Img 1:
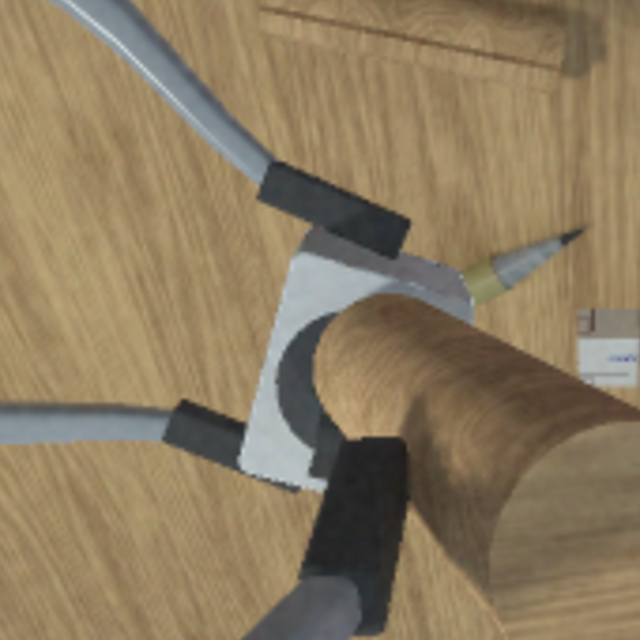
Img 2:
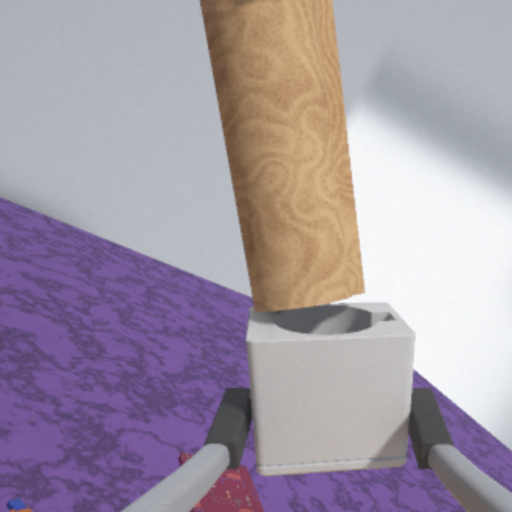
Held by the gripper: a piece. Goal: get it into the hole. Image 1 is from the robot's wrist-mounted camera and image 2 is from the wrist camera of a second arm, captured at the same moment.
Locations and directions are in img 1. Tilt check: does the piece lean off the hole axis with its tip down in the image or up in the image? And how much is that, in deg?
Down, 3 deg
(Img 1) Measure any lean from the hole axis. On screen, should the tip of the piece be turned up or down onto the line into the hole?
up
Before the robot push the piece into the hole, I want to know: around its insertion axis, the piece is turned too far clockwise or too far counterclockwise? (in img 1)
Too far counterclockwise
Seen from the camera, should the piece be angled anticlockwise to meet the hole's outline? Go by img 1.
No
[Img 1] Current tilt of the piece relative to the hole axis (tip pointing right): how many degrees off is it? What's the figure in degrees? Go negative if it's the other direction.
-12
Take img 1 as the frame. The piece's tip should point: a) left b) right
b
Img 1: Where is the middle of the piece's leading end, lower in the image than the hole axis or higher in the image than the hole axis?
Higher
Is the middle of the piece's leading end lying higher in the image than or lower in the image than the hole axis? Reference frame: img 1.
Higher
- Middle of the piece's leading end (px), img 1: (390, 369)
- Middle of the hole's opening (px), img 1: (356, 387)
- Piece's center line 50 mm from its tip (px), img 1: (458, 424)
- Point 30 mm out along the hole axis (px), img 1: (352, 430)
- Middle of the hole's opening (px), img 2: (325, 318)
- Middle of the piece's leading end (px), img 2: (303, 303)
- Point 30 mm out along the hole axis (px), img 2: (325, 209)
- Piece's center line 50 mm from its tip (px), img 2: (275, 117)
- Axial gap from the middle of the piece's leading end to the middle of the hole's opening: 3 mm
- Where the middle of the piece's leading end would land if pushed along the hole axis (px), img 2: (303, 314)
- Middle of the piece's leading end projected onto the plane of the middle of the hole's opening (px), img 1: (390, 364)
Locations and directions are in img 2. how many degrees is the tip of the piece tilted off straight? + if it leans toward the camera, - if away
+10°
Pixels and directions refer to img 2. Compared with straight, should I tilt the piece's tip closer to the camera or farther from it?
Farther from the camera.
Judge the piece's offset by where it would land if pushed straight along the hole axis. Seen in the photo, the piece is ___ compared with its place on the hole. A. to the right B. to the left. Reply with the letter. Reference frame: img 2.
B
